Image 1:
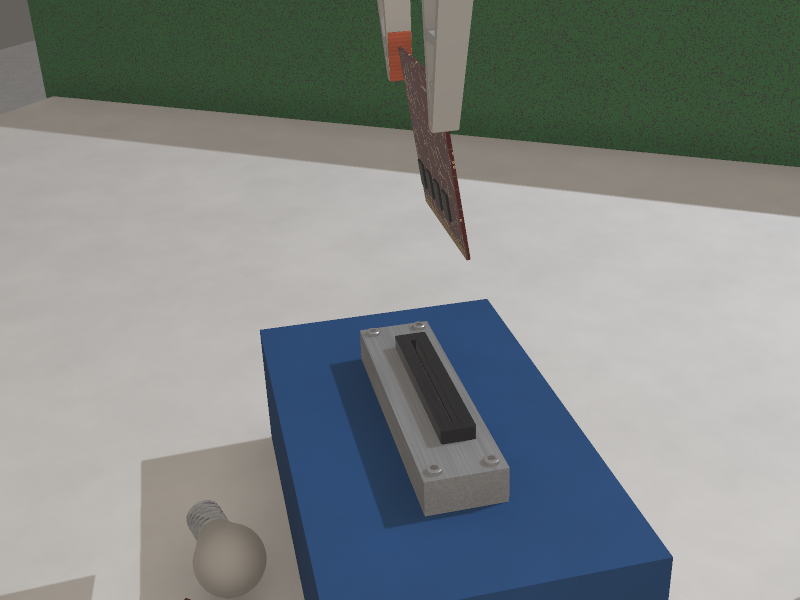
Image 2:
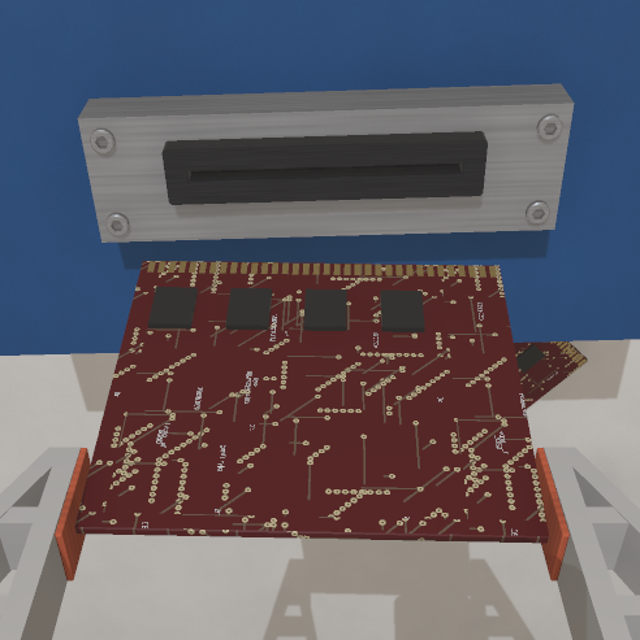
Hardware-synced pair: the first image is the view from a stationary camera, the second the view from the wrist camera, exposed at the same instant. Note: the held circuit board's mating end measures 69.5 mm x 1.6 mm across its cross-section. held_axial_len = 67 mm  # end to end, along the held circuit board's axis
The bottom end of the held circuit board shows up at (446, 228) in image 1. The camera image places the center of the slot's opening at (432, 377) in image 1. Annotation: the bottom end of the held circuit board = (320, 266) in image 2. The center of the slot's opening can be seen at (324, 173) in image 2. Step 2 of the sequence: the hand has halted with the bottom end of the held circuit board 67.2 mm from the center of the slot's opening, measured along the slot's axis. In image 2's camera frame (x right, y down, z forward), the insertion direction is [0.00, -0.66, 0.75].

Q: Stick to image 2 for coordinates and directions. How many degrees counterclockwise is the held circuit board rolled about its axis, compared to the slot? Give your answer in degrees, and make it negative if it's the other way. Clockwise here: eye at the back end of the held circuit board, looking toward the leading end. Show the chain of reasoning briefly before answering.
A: Across its leading end, its midline runs from (150, 263) to (491, 268)
Matched to the slot, that would run from (151, 267) to (492, 264)
So it's rolled about 2° clockwise
Answer: -2
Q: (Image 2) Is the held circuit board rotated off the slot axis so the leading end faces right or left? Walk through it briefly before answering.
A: Leading end at (320, 266)
50 mm back along its center line: (313, 450)
If it were straight, that would be at (322, 415)
The difference has a component of 9.7 px left
At about 6.38 px/mm, that's 9.7 / 6.38 = 1.5 mm
Its back end leans asin(1.5 / 50) = 2° that way, so its leading end points right
Answer: right
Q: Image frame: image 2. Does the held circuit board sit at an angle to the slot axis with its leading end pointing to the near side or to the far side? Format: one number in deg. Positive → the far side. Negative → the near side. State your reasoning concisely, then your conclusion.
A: If it were straight, the held circuit board would be seen about 27° from end-on
It's seen about 35° from end-on
Its back end leans 35 - 27 = 8° to the far side, so its leading end points to the near side
Answer: -8
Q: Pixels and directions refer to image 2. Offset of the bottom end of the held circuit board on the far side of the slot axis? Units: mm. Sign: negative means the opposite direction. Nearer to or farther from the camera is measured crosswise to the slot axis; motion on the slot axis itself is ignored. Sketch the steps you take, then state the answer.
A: Image 2: leading end at (320, 266), slot at (324, 173)
Image 1: leading end at (446, 228), slot at (432, 377)
Let g be the gap along the axis, d the offset away from image 2's camera, and s the offset to the right in image 2
s ≈ -1.4 mm
In image 2 it looks 17.1 mm out along the axis: 0.36 g + 0.93 d + 0.01 s = 17.1
In image 1 it looks 59.4 mm out along the axis: 0.86 g - 0.12 d - 0.5 s = 59.4
Solving: g = 67.2 mm, d = -7.6 mm
Answer: -7.6
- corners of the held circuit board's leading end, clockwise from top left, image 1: (426, 202), (430, 202), (469, 258), (465, 259)
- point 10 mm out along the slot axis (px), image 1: (431, 356)
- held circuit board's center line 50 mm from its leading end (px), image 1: (425, 108)
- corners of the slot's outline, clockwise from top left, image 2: (188, 171), (461, 163), (461, 174), (189, 182)
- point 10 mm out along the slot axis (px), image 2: (325, 188)
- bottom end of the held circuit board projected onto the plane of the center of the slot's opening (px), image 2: (318, 142)
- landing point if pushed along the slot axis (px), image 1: (448, 373)
